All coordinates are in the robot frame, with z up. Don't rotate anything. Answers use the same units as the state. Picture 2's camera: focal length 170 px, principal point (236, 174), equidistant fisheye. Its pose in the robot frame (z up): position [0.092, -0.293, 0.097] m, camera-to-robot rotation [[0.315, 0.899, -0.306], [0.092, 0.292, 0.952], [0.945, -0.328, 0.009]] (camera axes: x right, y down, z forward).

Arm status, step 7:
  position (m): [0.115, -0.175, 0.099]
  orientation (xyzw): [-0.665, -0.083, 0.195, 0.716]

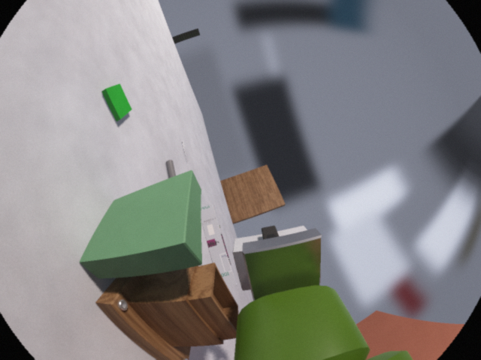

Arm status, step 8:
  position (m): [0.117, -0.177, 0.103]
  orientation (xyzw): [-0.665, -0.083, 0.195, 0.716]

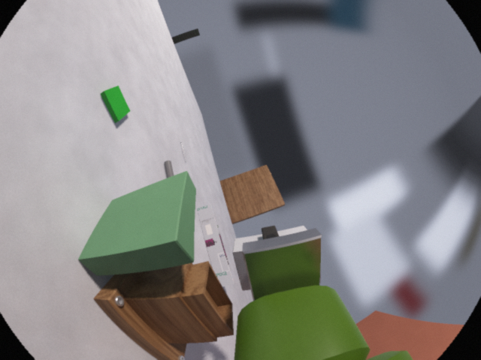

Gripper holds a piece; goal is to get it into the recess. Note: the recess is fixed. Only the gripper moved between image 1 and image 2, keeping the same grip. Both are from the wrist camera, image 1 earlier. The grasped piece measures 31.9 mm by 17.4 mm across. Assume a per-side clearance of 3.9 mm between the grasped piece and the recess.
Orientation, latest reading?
[-0.665, -0.083, 0.195, 0.716]
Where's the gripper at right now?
[0.117, -0.177, 0.103]
